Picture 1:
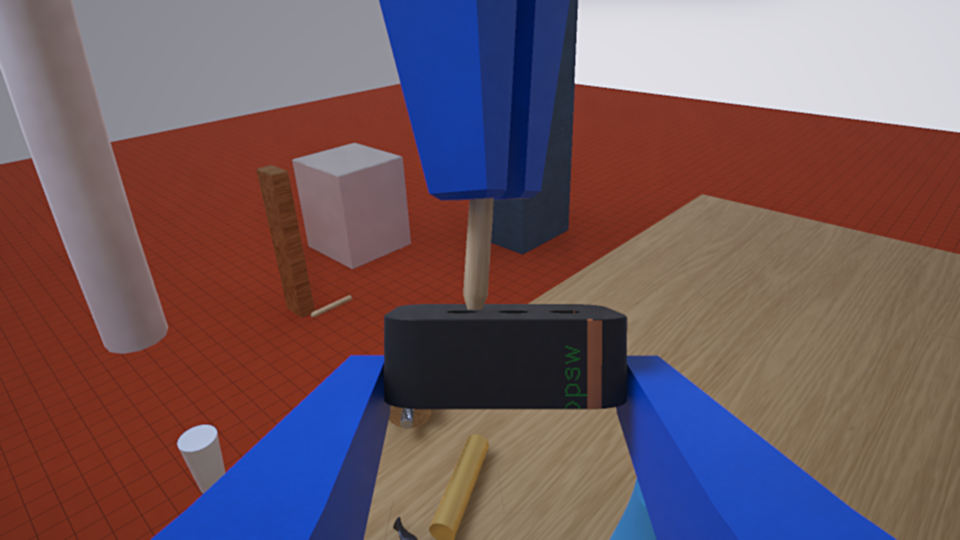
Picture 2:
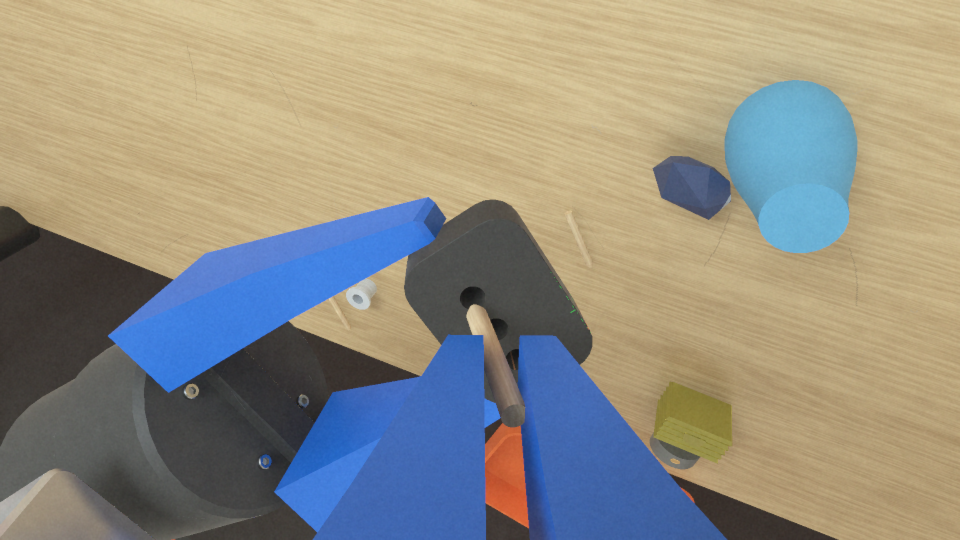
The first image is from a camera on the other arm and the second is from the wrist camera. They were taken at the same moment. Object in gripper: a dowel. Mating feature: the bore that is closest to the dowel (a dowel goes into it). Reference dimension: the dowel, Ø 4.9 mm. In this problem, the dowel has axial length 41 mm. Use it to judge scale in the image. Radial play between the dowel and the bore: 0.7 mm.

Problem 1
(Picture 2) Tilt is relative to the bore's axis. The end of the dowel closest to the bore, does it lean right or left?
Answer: It leans left.

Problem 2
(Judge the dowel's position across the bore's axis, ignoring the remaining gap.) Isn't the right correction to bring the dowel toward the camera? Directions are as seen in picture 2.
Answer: Yes

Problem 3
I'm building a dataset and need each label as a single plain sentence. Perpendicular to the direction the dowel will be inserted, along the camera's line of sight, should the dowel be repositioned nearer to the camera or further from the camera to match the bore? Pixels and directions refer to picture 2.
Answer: It should be repositioned nearer to the camera.
